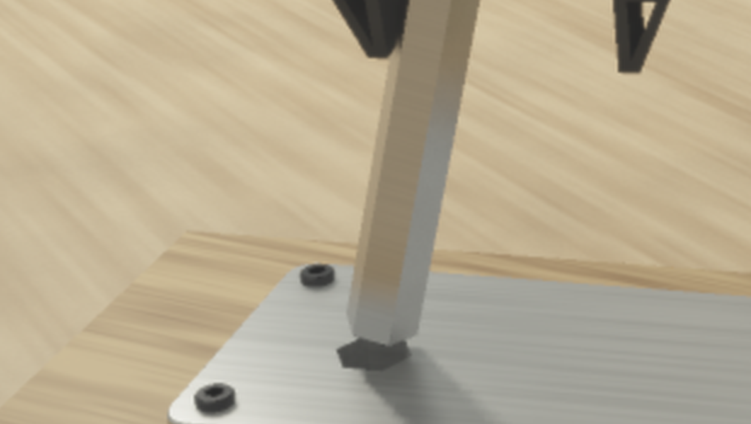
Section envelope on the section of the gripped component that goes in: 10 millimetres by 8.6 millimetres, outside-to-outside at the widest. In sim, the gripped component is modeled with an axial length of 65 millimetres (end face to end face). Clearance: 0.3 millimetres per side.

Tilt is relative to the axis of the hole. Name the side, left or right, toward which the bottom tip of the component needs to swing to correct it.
right

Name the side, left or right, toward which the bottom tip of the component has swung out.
left

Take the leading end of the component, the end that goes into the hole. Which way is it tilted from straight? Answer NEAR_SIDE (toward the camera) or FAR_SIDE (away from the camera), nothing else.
FAR_SIDE

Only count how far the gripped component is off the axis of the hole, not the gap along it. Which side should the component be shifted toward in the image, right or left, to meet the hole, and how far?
Left, 1.1 mm

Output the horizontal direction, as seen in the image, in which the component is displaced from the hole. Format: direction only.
right

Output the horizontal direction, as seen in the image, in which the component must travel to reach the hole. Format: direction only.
left
